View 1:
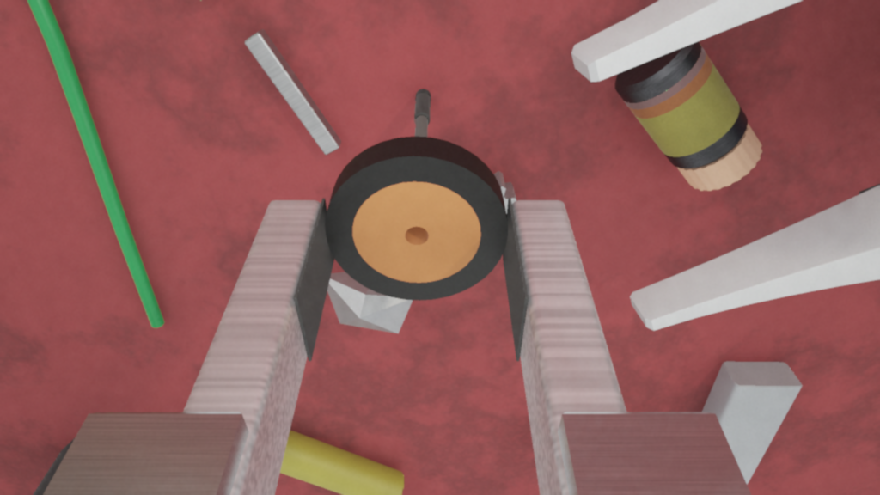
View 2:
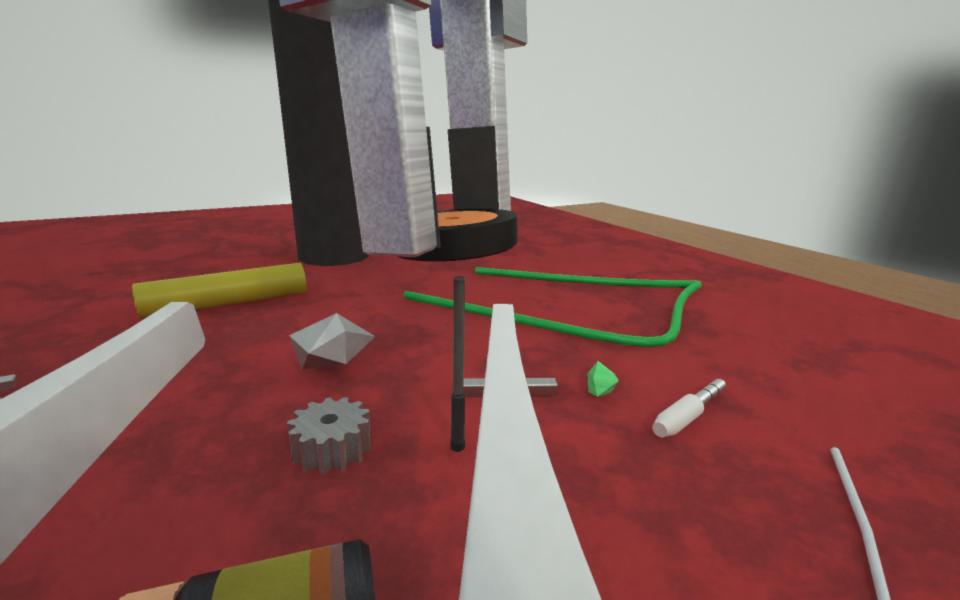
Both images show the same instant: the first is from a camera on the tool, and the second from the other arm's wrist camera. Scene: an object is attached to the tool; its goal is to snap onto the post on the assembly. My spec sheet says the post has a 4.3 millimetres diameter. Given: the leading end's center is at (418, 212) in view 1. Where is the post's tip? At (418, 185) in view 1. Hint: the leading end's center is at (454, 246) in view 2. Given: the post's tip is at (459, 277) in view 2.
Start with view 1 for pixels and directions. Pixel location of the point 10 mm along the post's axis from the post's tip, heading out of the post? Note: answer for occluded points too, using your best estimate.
(417, 202)
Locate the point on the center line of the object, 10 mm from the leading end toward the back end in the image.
(416, 235)
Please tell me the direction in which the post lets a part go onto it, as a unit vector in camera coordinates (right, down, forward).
[-0.01, -0.56, 0.83]
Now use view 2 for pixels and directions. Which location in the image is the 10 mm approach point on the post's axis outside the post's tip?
(459, 250)
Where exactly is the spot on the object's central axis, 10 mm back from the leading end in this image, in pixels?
(452, 218)
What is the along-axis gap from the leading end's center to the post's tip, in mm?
11.3
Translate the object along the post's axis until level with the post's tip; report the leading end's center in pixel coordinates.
(454, 276)
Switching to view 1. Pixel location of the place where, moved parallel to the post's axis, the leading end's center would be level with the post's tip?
(419, 192)
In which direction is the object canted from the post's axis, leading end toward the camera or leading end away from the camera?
toward
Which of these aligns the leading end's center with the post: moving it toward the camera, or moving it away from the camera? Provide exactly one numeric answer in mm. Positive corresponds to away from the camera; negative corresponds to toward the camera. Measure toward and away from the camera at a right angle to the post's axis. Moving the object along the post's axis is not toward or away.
-2.1
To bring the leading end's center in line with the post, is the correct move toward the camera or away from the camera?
toward
